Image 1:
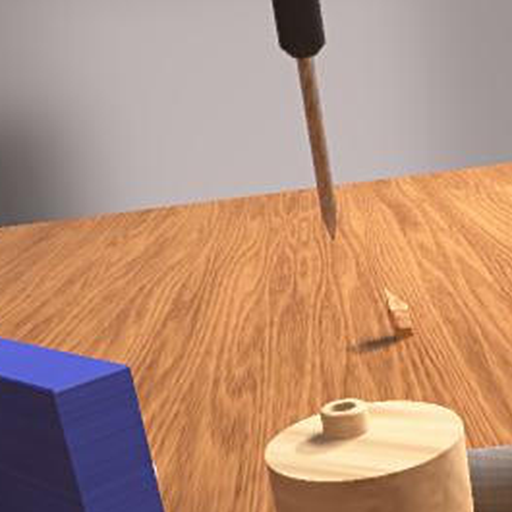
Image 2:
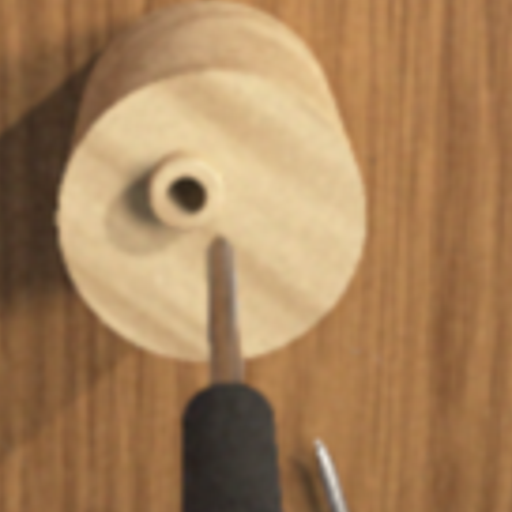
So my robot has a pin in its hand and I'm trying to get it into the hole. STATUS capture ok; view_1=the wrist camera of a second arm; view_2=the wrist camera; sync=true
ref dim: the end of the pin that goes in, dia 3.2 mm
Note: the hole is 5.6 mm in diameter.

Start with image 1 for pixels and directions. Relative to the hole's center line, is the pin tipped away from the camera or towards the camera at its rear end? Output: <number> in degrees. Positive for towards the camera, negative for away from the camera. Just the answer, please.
9

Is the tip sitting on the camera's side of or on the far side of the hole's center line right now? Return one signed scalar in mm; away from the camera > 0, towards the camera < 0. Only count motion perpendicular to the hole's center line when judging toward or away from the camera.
5.7

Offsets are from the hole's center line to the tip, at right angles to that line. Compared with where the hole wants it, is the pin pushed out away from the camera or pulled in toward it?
Pushed out
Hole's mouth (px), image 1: (342, 406)
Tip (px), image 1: (333, 239)
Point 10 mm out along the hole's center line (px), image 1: (335, 361)
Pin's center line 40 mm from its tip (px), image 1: (300, 31)
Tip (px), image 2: (219, 233)
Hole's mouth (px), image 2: (186, 196)
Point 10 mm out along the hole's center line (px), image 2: (186, 219)
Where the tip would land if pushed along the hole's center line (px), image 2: (213, 152)
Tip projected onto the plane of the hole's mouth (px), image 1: (358, 395)

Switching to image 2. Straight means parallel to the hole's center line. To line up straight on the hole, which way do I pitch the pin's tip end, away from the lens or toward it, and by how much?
Away from the lens, 9°

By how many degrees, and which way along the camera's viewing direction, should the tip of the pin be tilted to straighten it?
9° away from the camera
